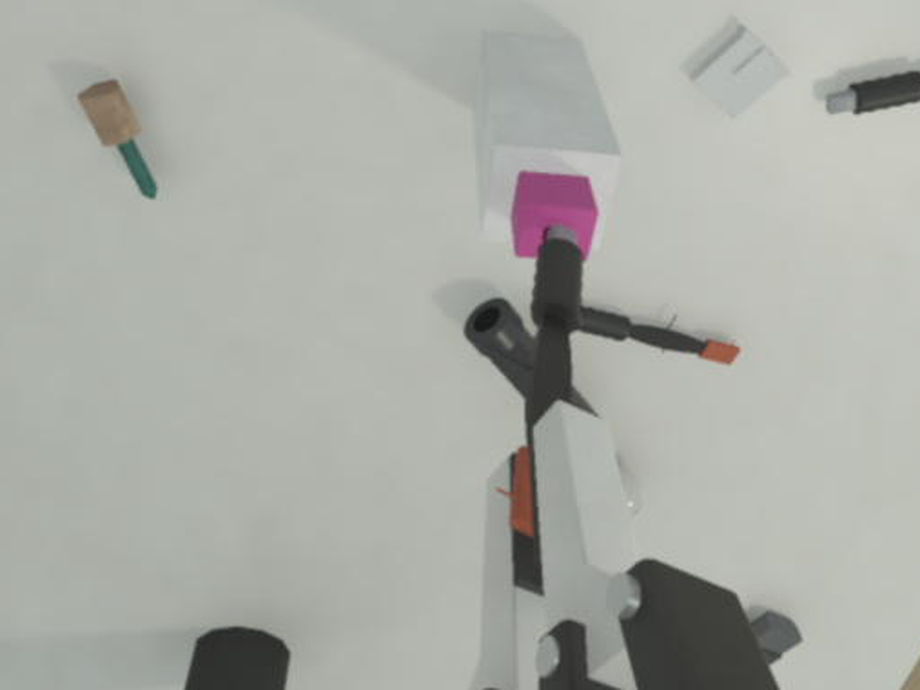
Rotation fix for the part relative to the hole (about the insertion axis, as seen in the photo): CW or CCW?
CCW

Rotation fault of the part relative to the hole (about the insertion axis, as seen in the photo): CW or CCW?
CW

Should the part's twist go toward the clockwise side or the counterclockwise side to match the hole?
counterclockwise

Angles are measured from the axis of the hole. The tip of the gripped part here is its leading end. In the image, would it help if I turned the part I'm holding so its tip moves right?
No

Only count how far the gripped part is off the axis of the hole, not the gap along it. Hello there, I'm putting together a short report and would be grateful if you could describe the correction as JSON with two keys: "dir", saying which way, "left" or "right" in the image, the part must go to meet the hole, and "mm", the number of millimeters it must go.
{"dir": "left", "mm": 2}

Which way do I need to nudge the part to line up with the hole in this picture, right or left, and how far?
Left, 2 mm
